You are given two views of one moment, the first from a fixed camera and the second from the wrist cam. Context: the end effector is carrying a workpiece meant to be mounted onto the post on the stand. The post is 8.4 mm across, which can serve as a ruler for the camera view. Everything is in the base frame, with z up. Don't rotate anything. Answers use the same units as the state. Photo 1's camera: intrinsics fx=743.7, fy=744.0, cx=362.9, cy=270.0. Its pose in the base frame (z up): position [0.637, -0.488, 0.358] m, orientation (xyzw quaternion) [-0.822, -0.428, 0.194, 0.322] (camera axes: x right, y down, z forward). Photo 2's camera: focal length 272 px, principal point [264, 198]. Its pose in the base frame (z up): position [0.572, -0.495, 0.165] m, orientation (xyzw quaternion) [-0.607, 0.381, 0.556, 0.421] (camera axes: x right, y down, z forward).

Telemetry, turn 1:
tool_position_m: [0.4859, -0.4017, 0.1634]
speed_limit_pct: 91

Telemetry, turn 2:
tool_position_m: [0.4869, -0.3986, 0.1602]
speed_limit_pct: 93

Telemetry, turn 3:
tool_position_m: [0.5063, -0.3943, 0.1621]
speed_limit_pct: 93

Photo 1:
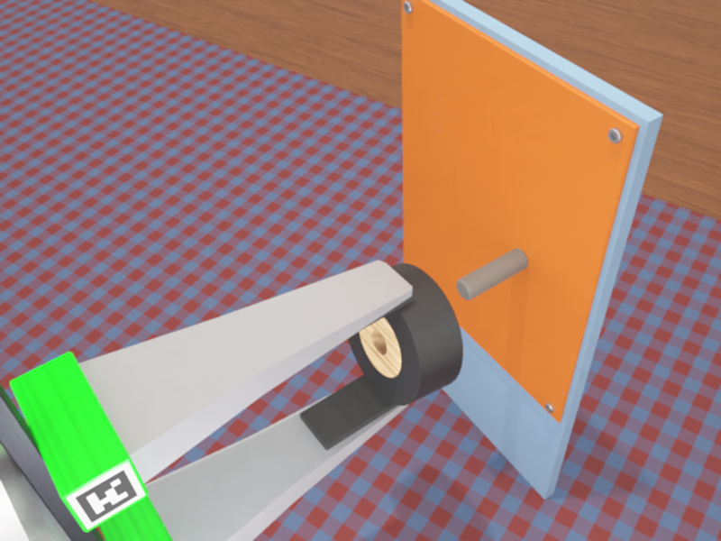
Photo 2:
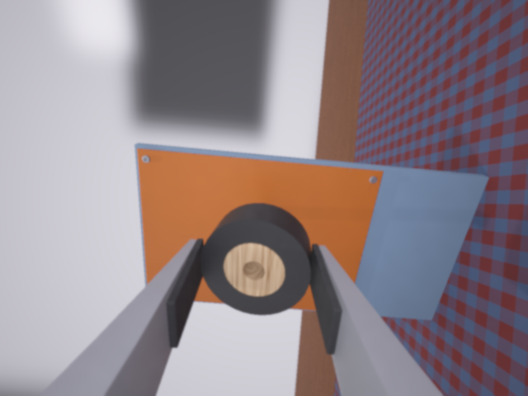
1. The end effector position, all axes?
[0.5063, -0.3943, 0.1621]

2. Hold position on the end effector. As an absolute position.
[0.5063, -0.3943, 0.1621]

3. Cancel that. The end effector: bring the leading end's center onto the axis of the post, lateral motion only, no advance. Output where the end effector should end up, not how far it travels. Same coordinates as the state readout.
[0.5024, -0.3943, 0.1621]
